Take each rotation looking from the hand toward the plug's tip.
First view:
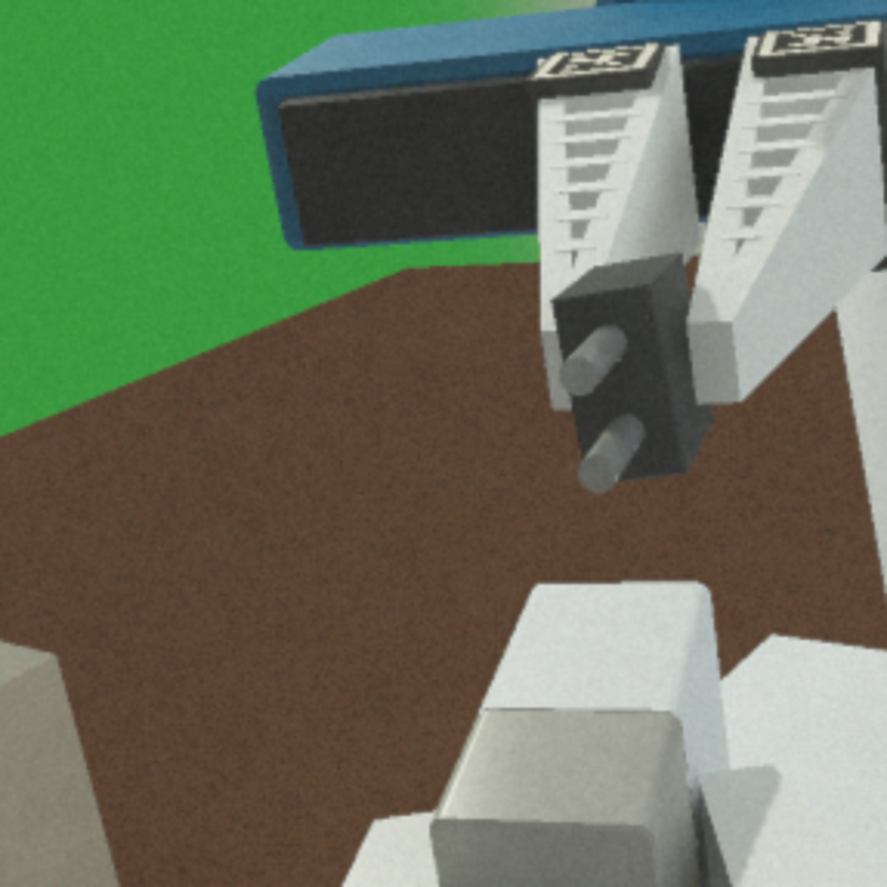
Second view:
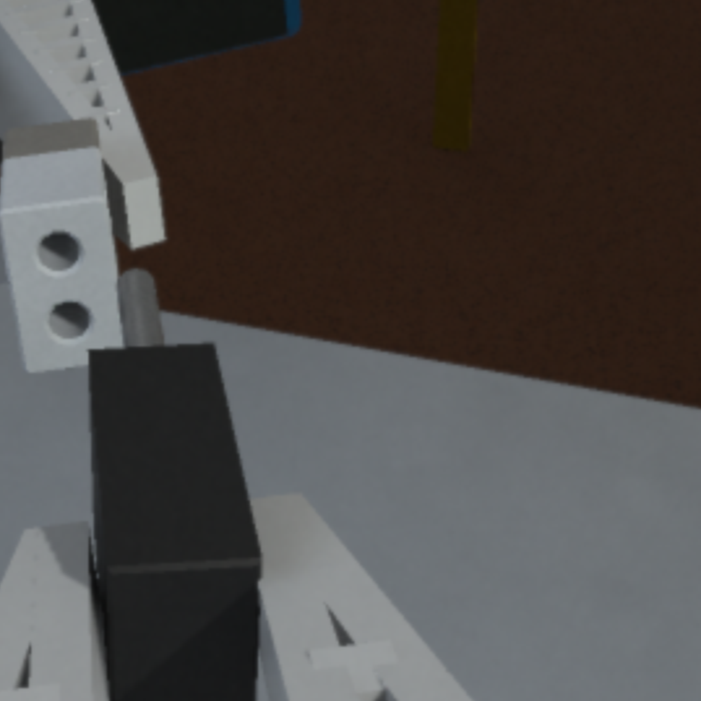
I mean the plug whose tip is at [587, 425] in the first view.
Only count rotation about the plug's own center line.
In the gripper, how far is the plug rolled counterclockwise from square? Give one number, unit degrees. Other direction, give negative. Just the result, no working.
-6
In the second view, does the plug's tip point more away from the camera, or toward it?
away
